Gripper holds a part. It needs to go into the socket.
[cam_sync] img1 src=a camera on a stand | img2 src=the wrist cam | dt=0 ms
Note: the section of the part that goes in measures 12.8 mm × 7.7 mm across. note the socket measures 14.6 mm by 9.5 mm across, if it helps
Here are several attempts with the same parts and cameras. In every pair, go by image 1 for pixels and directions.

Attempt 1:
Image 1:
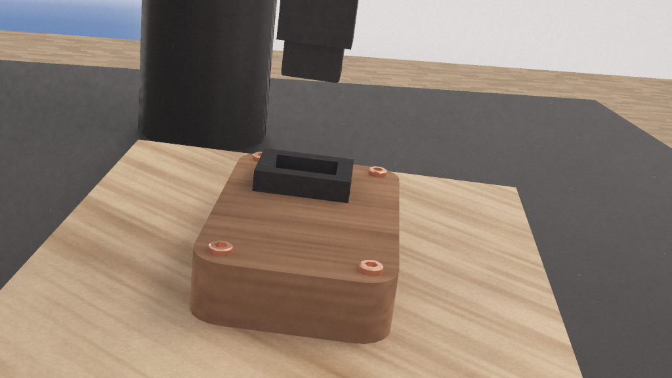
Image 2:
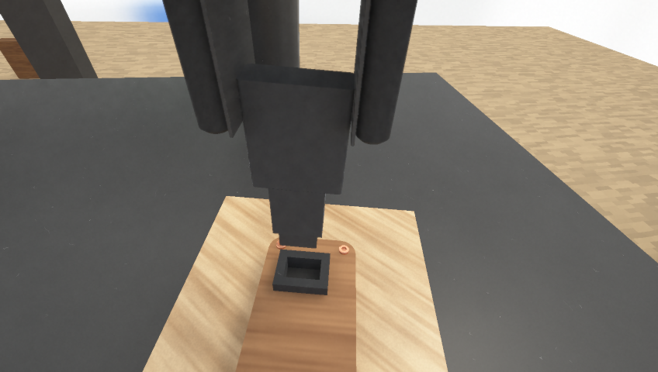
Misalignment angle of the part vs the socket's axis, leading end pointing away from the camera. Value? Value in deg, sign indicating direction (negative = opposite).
1
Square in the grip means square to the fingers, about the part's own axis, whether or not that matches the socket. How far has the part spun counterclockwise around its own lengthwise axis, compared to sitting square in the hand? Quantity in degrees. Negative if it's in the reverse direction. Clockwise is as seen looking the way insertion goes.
0
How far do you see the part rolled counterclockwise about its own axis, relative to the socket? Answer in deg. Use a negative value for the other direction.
0
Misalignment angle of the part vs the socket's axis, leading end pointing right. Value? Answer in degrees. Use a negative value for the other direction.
-1
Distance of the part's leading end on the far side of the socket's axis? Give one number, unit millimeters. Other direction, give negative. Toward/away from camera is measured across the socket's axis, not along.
-1.6
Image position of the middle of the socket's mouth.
(305, 164)

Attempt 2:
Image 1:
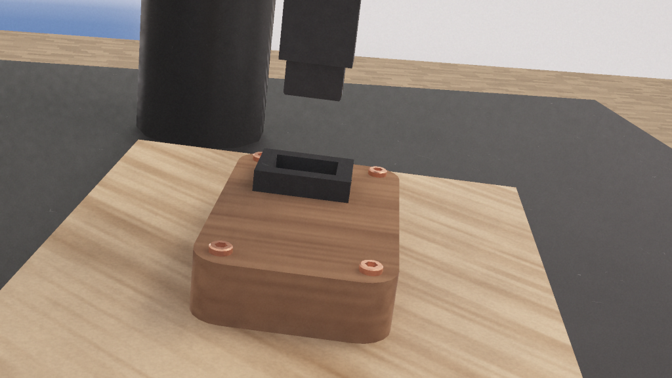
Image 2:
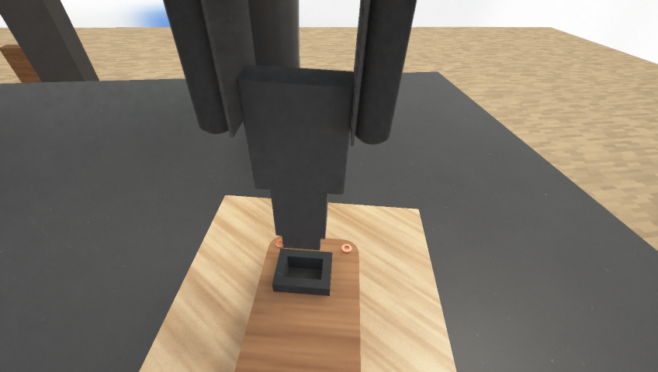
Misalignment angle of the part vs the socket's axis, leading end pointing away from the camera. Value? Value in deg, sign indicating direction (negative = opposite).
0
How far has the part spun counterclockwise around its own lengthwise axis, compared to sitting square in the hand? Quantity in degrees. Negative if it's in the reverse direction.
0
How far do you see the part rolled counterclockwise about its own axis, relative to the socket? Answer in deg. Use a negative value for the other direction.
0
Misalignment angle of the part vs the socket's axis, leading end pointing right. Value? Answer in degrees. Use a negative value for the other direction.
0
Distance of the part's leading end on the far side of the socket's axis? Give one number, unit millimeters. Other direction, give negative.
0.0
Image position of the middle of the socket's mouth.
(305, 164)

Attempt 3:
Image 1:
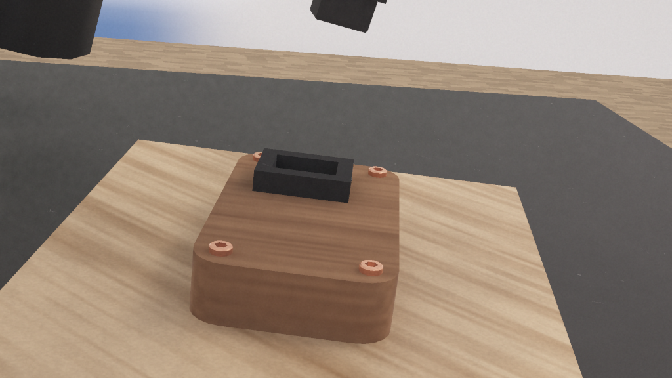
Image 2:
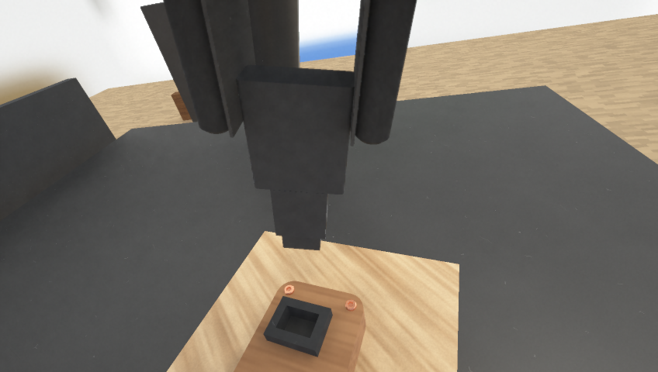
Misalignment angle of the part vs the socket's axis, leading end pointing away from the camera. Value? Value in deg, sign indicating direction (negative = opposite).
1
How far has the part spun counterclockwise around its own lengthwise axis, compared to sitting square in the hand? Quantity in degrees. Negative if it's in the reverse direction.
0
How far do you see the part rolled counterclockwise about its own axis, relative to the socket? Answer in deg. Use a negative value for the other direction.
16
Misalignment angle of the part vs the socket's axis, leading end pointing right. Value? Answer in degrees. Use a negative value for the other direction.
-12
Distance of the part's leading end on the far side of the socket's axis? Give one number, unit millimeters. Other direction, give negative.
13.9
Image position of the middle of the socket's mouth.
(305, 164)
